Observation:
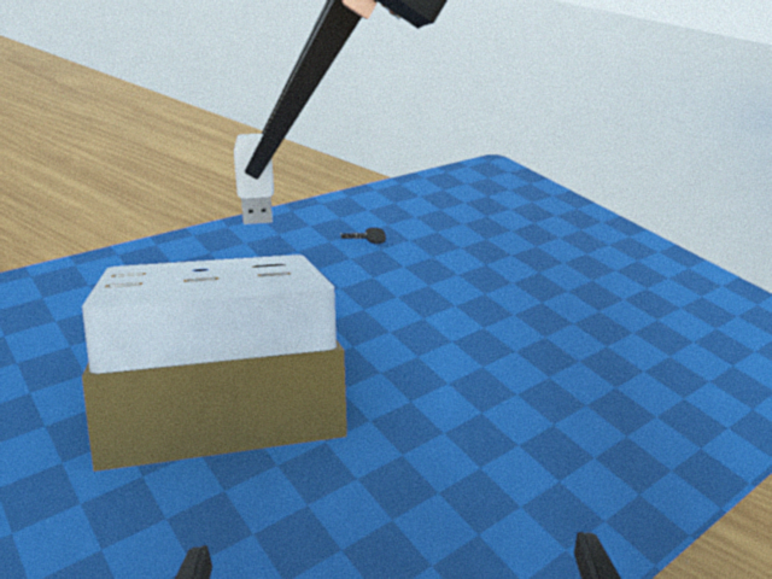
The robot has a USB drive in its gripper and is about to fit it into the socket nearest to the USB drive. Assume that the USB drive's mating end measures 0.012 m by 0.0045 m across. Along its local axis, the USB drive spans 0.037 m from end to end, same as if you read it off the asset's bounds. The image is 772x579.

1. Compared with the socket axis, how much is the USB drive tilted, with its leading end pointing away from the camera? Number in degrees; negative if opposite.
14

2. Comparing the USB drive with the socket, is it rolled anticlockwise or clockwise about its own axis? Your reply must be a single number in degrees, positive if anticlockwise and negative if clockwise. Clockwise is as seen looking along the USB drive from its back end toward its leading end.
-3

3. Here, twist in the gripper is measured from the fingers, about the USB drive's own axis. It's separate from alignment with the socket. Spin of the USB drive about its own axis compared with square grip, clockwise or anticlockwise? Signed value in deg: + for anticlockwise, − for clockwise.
7

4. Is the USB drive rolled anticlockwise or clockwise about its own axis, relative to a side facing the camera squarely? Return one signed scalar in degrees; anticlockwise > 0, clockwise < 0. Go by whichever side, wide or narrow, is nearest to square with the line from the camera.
2
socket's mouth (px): (274, 274)
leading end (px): (257, 221)
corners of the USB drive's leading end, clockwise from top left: (243, 220), (271, 218), (272, 222), (243, 224)
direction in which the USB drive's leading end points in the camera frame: [-0.02, 0.89, 0.45]
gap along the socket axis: 24.1 mm
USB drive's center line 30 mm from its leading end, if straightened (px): (253, 149)
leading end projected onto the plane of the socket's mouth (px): (261, 277)
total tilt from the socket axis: 14°
